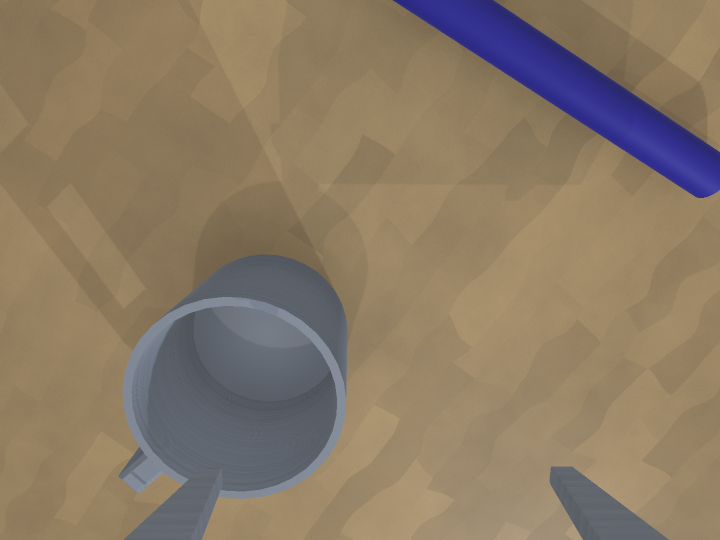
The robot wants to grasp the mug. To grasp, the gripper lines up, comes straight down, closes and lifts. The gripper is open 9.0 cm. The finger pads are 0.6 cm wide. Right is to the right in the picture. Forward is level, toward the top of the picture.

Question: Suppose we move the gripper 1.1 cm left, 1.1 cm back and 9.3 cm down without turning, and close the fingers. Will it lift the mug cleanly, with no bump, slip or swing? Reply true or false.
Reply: true

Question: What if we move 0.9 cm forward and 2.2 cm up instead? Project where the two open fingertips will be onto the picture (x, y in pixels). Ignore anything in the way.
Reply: [193, 507] and [593, 504]

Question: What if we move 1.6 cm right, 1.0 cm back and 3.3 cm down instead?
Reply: [295, 438] and [554, 437]

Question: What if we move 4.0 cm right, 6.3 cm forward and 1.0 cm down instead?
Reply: [369, 242] and [707, 243]

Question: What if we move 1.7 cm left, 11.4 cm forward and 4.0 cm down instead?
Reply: [174, 55] and [475, 58]

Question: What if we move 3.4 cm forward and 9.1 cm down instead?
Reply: [271, 274] and [474, 274]

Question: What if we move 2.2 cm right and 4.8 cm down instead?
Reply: [315, 390] and [555, 389]

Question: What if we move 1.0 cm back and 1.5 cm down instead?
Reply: [237, 471] and [527, 469]
